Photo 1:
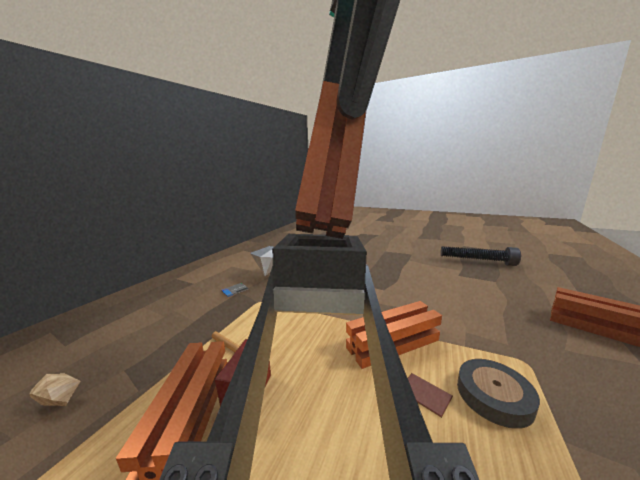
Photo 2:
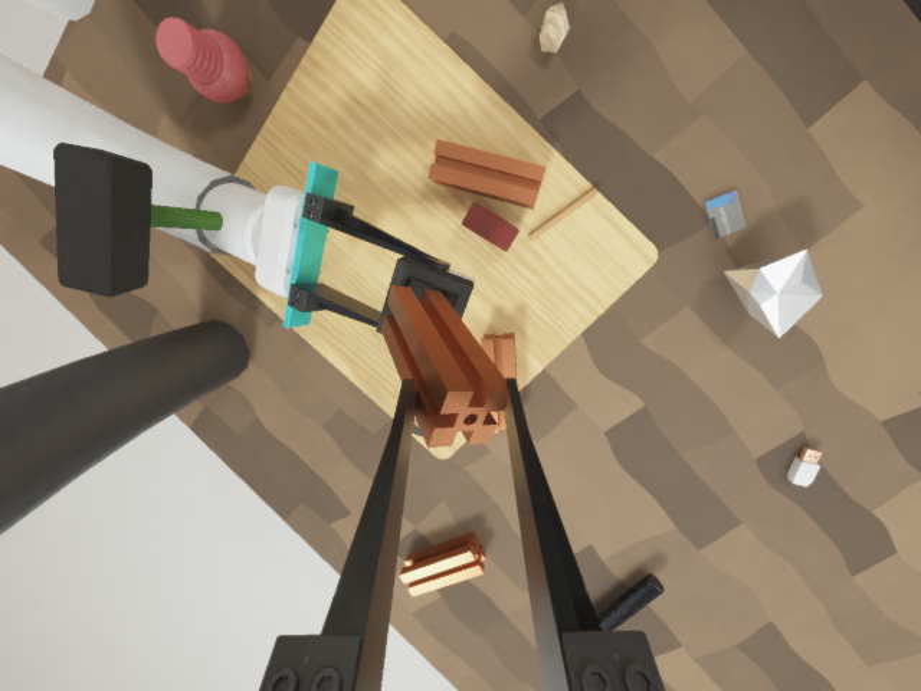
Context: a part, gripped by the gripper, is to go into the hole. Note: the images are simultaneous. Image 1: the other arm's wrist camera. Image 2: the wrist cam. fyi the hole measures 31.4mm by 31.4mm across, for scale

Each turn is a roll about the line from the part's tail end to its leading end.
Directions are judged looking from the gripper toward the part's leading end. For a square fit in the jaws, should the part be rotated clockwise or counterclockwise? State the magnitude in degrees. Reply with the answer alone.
counterclockwise, 19°

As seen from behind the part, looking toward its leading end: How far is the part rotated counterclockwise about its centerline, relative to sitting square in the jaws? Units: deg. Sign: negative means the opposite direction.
-19

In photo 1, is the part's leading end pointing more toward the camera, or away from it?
toward

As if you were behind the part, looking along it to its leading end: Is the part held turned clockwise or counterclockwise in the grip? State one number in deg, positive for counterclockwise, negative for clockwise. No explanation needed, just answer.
-19
